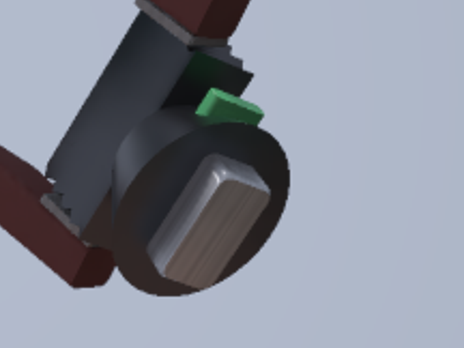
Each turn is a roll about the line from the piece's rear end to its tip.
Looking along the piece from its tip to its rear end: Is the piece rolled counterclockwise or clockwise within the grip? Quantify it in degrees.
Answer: clockwise, 6°
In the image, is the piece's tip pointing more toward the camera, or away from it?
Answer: toward
